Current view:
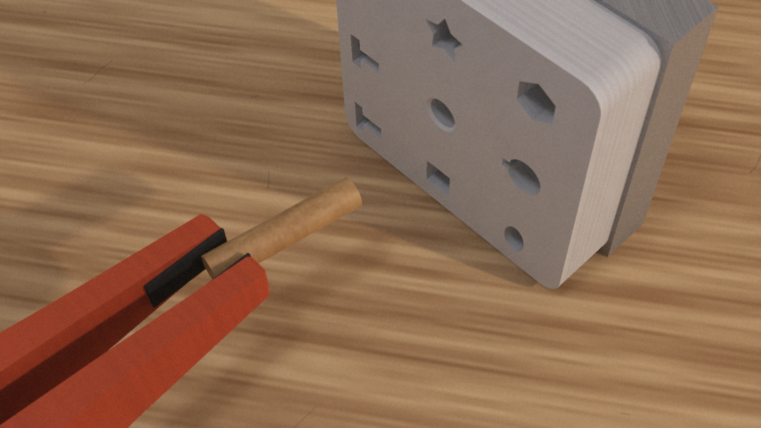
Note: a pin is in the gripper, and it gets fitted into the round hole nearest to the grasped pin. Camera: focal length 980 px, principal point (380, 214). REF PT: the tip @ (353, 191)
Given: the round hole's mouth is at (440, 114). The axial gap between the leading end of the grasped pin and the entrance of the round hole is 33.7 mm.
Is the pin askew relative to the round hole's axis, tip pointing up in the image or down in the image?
Down

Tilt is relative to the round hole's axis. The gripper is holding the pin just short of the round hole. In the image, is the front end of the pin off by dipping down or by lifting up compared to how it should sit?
down

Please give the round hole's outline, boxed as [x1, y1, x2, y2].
[428, 100, 452, 129]

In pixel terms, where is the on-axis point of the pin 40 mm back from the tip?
(221, 264)

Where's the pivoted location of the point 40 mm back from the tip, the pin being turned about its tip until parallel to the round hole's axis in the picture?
(236, 282)

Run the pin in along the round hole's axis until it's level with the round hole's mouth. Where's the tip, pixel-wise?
(441, 123)

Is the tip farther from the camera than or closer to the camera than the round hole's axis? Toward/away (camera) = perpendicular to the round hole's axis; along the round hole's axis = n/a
Farther

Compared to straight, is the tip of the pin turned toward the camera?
Yes

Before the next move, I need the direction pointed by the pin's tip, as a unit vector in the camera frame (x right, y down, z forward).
[0.83, -0.47, 0.30]
